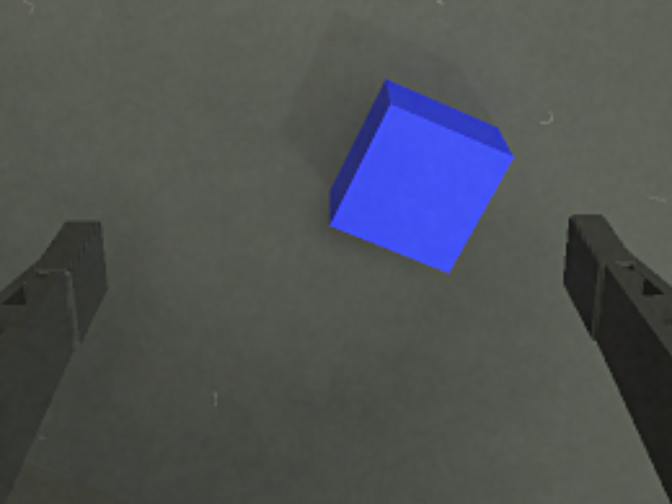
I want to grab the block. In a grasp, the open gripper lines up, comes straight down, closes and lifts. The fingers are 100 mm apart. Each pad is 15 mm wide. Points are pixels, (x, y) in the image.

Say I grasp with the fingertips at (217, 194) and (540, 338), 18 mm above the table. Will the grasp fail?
Yes.
